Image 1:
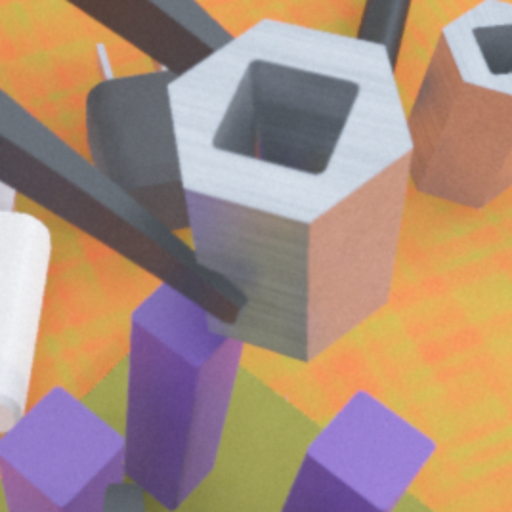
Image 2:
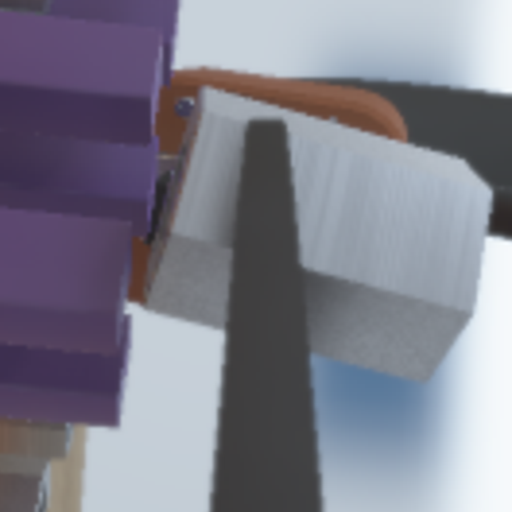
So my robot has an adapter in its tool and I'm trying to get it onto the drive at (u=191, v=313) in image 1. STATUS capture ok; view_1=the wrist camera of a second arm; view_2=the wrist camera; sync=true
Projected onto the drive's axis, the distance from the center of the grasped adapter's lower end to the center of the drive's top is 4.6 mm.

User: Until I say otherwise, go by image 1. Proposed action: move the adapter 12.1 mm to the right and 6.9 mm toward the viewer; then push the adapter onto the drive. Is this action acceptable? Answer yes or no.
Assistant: No. That move goes the wrong way. Tilt the adapter's back end 9° to the right and 5° away from the viewer, pivoting on its leading end. Roll it 17° clockwise, as seen from its back end. Shift the adapter 12.1 mm to the left and 6.9 mm toward the viewer. Then push it straight on.
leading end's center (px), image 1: [288, 273]
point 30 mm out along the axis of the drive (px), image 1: [211, 180]
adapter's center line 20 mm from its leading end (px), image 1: [287, 192]
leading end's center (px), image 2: [172, 192]
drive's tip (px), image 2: [124, 288]
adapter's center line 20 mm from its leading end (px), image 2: [330, 235]
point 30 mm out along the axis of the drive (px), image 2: [363, 313]
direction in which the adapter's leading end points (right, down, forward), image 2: [-0.96, -0.28, -0.11]
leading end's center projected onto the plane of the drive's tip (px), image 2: [133, 188]
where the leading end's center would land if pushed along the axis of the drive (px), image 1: [283, 291]

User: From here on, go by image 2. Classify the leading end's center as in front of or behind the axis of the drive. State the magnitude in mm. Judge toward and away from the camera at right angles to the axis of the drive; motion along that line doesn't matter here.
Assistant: in front, 6.9 mm

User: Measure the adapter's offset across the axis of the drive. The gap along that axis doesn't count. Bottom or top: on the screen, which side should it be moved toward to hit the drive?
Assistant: bottom

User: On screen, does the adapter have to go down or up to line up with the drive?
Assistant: Down
